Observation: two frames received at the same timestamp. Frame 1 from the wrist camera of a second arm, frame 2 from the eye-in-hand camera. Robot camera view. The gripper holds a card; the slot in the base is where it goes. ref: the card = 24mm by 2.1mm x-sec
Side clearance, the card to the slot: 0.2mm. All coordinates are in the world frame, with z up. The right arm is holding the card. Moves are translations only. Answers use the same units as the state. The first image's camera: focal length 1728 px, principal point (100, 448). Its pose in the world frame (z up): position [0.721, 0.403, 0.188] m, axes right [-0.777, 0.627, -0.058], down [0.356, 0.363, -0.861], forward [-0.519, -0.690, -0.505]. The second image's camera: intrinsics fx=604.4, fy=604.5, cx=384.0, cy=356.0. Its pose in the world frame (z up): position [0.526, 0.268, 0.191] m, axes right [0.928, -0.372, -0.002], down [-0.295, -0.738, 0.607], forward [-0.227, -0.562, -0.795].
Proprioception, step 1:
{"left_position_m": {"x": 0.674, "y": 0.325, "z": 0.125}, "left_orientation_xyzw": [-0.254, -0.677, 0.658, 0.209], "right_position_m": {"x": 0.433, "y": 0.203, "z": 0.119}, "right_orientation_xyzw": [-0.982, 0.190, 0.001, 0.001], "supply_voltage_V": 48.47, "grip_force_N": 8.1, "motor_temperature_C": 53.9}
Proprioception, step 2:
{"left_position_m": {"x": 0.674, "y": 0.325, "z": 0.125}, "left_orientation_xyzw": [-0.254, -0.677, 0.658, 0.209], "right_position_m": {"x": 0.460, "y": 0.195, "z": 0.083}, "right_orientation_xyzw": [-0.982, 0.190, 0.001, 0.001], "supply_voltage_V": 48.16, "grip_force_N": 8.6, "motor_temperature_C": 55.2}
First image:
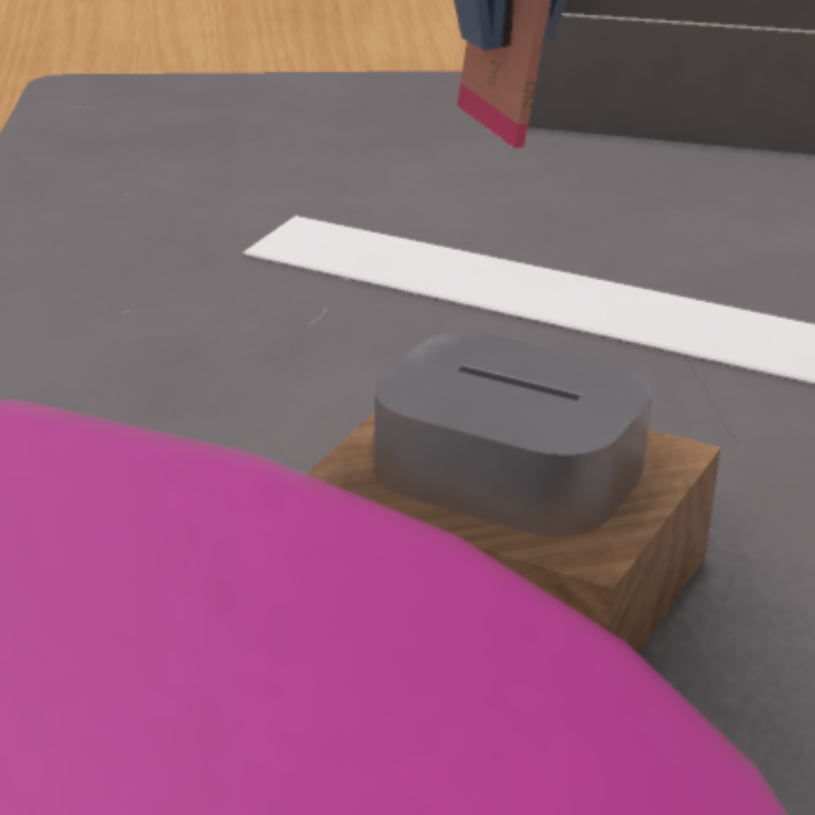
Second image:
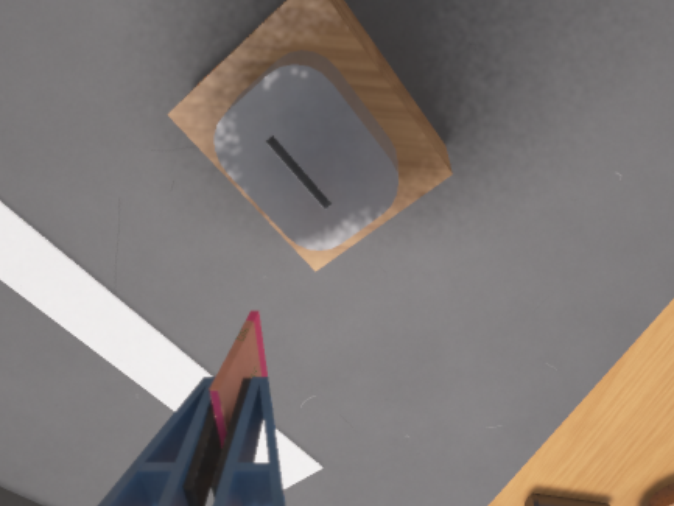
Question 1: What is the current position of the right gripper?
{"x": 0.460, "y": 0.195, "z": 0.083}
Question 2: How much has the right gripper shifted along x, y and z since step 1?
{"x": 0.027, "y": -0.008, "z": -0.036}
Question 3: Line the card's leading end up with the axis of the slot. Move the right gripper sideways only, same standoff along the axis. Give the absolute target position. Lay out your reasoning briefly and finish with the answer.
Now at {"x": 0.460, "y": 0.195, "z": 0.083}
Move by {"x": 0.020, "y": 0.026, "z": 0.000}
x: 0.460 + 0.020 = 0.480
y: 0.195 + 0.026 = 0.221
z: 0.083 + 0.000 = 0.083
Final answer: {"x": 0.480, "y": 0.221, "z": 0.083}
